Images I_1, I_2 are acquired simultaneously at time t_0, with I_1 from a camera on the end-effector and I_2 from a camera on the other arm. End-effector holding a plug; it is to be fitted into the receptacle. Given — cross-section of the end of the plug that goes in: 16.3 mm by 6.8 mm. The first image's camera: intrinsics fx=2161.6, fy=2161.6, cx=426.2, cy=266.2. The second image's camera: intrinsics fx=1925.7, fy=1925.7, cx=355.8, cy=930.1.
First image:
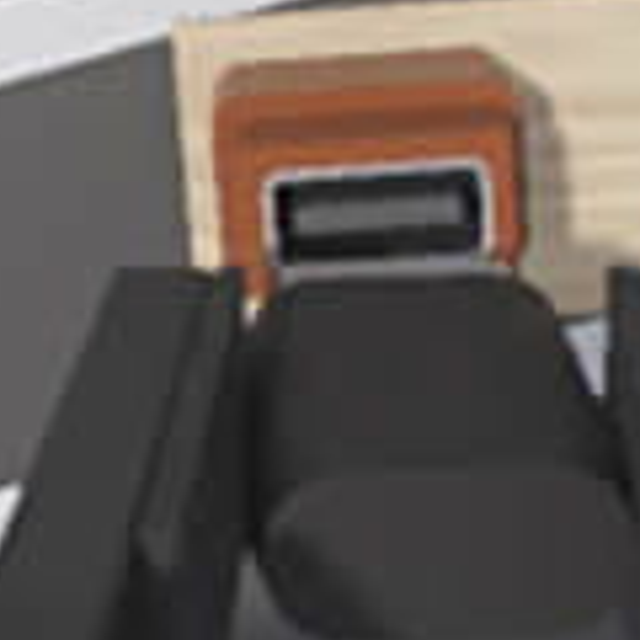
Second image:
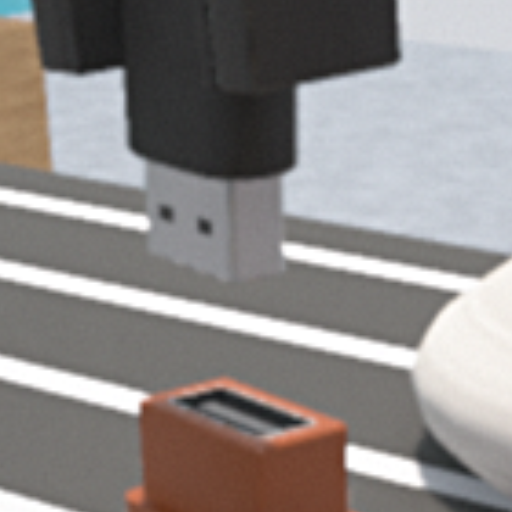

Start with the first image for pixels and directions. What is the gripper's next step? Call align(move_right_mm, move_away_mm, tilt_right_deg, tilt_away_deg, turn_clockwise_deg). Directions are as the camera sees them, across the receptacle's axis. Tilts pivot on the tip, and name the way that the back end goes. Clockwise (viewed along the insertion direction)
align(0.3, -2.6, 0, 0, -3)
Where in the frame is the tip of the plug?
[395, 307]
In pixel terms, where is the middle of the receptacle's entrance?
[379, 216]
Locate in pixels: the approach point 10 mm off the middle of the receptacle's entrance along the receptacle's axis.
[386, 249]
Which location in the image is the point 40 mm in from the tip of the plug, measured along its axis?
[442, 519]
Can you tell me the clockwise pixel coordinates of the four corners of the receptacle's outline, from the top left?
[269, 179], [482, 163], [487, 252], [276, 268]
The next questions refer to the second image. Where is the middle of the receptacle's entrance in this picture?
[240, 411]
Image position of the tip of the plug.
[215, 262]
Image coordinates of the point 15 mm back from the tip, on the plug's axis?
[209, 105]
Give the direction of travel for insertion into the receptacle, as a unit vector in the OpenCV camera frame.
[0.00, 0.84, 0.54]
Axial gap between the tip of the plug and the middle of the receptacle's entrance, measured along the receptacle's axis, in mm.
16.0 mm
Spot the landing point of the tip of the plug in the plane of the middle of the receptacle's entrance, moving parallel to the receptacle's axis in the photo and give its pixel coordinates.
[222, 416]
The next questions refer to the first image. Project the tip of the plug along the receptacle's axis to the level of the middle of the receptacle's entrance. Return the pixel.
[382, 248]
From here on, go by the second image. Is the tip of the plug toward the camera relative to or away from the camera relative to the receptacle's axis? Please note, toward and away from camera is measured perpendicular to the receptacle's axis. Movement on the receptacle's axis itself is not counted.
toward
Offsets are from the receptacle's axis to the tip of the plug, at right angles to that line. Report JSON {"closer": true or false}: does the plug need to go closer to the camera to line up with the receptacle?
{"closer": false}
